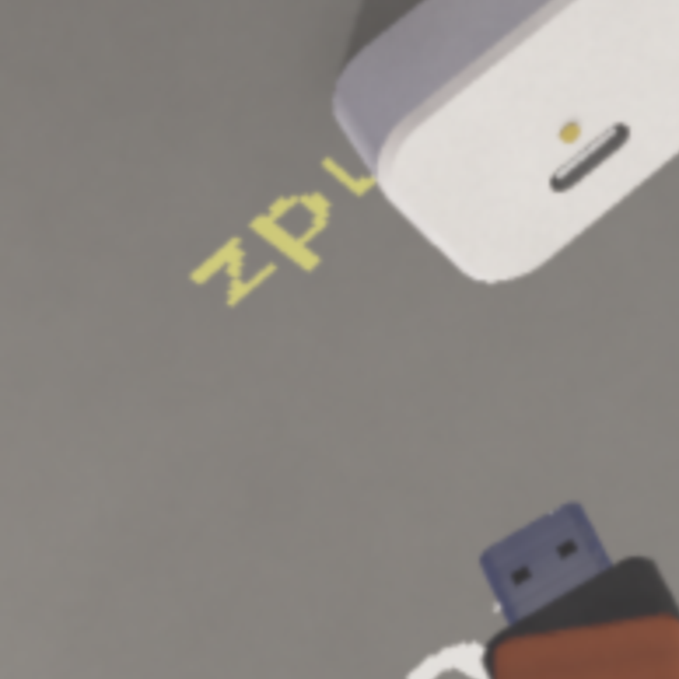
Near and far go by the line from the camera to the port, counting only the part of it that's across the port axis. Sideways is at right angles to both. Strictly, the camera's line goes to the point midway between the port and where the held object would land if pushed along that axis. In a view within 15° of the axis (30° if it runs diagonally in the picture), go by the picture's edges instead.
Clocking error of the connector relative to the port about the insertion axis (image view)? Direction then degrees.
CW 12 deg
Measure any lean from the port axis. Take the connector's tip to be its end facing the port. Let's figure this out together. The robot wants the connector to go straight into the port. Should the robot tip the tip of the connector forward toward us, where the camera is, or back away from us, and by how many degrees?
Back away from us, 7 degrees.
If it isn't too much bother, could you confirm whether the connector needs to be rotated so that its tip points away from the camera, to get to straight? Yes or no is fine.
Yes
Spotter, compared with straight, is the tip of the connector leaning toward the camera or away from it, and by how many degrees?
Toward the camera, 7°
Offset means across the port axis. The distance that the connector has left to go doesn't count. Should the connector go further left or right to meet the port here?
right
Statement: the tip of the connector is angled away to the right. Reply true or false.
true
